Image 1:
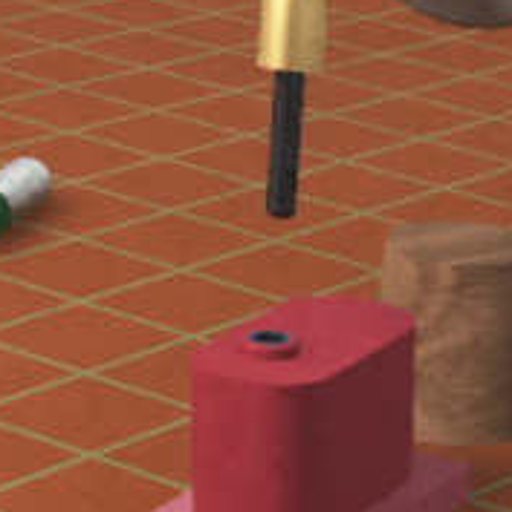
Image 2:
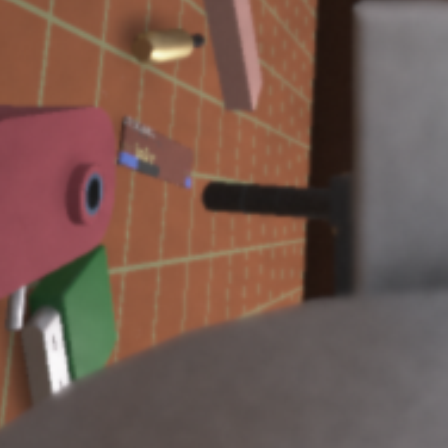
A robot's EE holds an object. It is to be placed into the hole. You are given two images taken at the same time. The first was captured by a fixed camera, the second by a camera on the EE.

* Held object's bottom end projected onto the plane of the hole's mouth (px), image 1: (279, 333)
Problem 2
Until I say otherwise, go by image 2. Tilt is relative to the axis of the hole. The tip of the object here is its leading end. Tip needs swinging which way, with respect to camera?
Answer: Toward the camera.
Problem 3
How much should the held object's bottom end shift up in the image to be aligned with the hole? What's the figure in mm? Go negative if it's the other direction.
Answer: 0.1
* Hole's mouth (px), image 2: (93, 193)
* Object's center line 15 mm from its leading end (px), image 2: (273, 200)
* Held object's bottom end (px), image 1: (280, 216)
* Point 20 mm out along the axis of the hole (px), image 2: (186, 194)
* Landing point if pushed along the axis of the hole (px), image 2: (86, 194)
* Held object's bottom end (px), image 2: (206, 195)
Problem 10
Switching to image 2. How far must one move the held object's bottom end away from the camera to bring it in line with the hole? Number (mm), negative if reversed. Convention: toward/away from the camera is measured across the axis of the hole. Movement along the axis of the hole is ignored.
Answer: 3.6
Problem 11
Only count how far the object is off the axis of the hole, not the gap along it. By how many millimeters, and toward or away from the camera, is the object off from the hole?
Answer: 3.6 mm toward the camera.
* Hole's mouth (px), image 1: (269, 337)
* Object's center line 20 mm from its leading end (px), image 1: (286, 118)
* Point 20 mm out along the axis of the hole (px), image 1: (269, 245)
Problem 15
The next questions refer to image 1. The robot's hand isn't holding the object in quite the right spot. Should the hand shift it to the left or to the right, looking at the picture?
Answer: It should shift it to the left.
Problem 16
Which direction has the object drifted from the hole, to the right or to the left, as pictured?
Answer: It has drifted to the right.
